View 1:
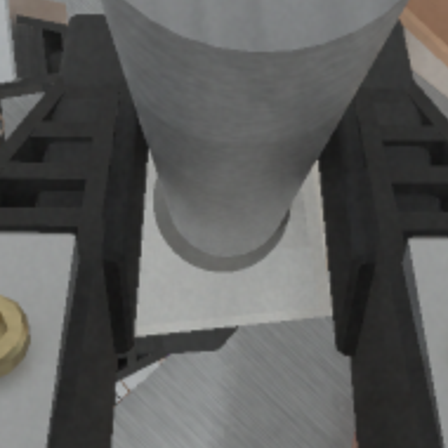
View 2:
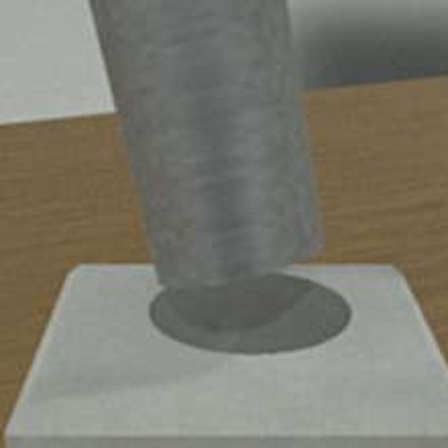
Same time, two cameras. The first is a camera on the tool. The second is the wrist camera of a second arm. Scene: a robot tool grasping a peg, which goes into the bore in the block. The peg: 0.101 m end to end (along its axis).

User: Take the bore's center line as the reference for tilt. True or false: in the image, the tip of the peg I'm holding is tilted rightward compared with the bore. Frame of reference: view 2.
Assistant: True
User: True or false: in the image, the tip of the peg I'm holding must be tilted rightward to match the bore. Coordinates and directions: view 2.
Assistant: False
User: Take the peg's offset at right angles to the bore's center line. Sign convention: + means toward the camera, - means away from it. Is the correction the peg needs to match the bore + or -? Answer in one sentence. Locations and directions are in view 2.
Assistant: The correction is +.
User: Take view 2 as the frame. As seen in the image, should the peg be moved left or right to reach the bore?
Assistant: Right
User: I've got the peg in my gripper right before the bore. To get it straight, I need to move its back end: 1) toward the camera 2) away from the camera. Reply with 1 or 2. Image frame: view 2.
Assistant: 1
